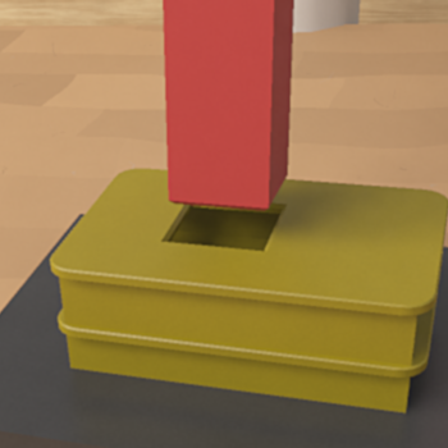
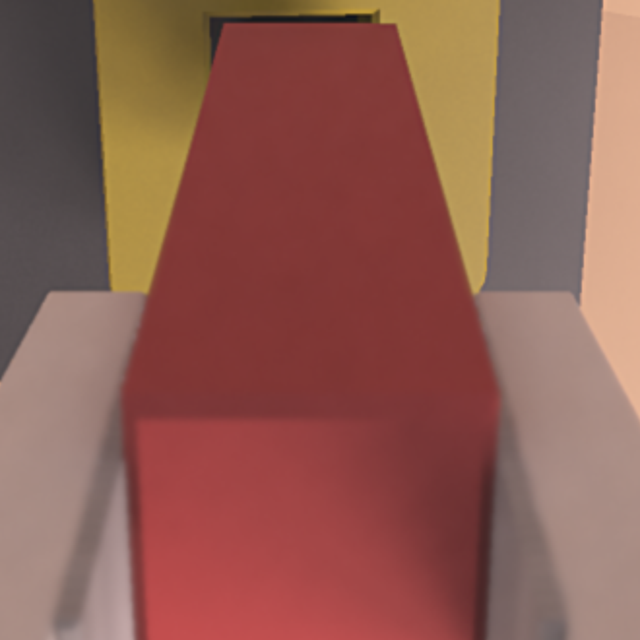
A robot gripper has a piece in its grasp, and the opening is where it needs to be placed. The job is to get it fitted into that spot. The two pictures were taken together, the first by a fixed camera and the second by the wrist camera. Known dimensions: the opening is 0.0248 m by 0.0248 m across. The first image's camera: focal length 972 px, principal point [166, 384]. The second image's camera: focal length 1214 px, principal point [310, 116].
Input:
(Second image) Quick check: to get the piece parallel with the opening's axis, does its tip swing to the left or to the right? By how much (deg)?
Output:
Left, 5°

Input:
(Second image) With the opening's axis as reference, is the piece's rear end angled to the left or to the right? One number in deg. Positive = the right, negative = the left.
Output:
-5

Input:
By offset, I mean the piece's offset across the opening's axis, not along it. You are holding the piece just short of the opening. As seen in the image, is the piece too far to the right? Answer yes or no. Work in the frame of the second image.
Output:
Yes

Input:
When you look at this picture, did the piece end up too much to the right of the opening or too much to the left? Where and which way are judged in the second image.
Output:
right
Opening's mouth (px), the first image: [225, 222]
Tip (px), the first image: [229, 191]
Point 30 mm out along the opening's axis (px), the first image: [224, 107]
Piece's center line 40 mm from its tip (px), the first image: [230, 23]
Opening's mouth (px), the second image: [292, 95]
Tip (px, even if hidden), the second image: [310, 103]
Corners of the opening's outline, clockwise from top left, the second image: [209, 18], [373, 14], [370, 168], [213, 173]
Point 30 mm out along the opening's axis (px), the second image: [309, 161]
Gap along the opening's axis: 9.4 mm
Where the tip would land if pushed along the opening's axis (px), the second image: [304, 85]
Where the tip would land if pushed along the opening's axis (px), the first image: [230, 226]
